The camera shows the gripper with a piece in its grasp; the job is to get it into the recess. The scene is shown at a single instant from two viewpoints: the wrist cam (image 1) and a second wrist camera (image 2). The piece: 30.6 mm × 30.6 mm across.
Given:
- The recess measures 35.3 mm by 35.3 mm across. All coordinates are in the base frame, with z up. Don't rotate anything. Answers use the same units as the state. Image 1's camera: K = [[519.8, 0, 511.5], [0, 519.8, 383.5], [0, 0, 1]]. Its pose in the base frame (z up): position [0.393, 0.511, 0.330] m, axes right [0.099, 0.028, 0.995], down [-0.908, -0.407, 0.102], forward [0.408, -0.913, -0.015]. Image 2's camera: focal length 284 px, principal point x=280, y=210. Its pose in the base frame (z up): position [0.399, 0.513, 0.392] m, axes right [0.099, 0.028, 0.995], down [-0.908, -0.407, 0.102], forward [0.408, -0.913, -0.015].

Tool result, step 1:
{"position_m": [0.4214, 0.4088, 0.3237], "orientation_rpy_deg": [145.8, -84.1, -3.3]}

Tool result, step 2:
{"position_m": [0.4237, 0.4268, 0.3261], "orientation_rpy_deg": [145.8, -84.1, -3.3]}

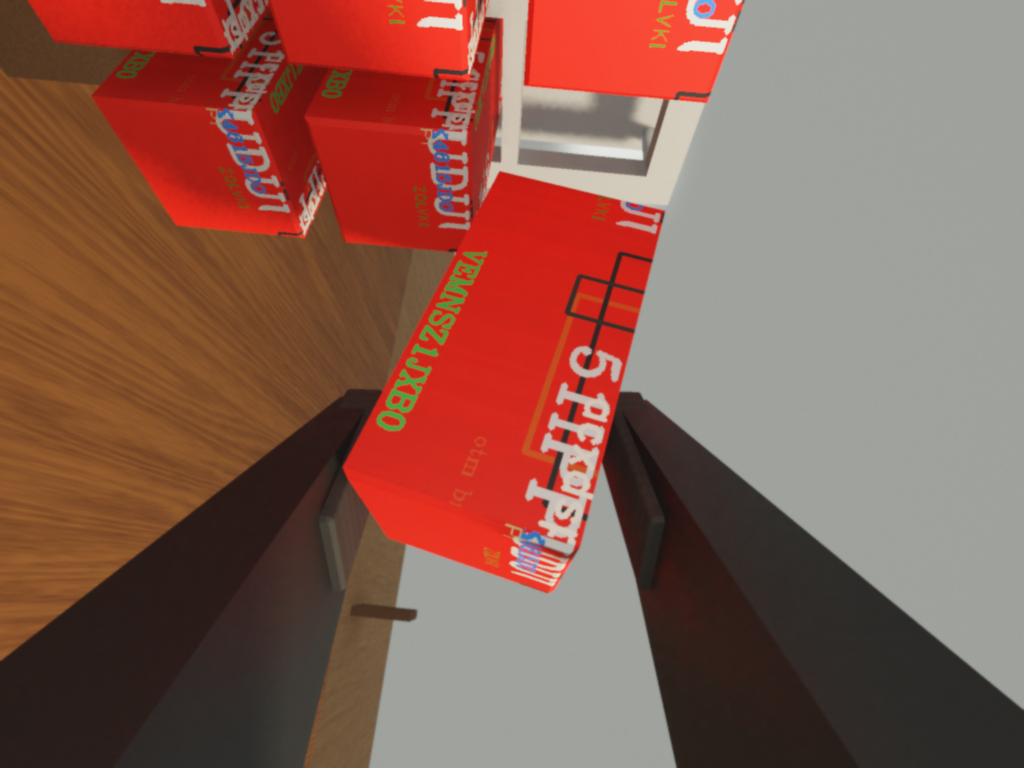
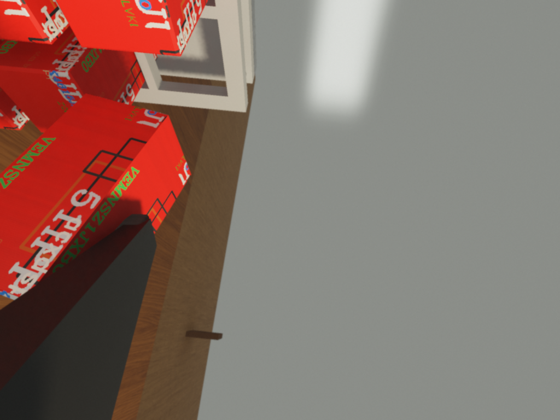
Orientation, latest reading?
[145.8, -84.1, -3.3]

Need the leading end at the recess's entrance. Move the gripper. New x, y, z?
[0.4688, 0.4246, 0.3293]

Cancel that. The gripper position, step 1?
[0.4214, 0.4088, 0.3237]

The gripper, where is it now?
[0.4237, 0.4268, 0.3261]
